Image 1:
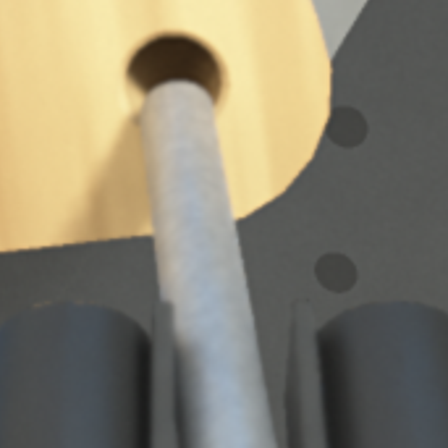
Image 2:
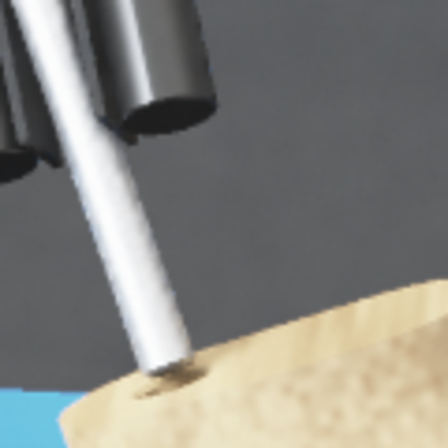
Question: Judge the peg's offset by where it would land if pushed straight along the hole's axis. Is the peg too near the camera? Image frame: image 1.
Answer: No
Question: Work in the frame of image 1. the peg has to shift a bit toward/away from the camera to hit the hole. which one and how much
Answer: toward, 1.6 mm
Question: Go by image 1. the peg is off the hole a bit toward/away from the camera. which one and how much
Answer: away, 1.6 mm
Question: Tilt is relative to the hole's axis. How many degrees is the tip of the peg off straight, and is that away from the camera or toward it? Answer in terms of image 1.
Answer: 17°, toward the camera
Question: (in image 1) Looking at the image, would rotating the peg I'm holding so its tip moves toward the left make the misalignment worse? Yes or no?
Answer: Yes
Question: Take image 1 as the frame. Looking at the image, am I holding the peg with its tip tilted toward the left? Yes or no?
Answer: Yes
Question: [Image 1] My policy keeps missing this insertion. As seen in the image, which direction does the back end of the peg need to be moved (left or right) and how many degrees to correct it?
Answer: Left, 5 degrees
